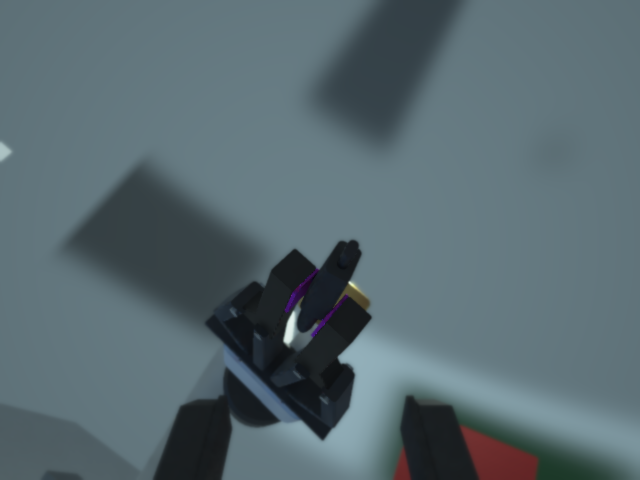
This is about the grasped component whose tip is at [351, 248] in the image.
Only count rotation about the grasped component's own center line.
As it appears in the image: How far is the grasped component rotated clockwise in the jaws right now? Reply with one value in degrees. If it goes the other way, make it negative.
-16

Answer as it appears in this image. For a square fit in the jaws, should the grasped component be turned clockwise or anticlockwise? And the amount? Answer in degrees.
Clockwise, 16°

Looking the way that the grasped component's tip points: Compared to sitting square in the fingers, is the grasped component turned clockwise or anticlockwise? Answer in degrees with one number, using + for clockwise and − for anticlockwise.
16

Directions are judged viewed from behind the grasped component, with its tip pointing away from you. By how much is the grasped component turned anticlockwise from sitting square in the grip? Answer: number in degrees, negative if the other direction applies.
-16
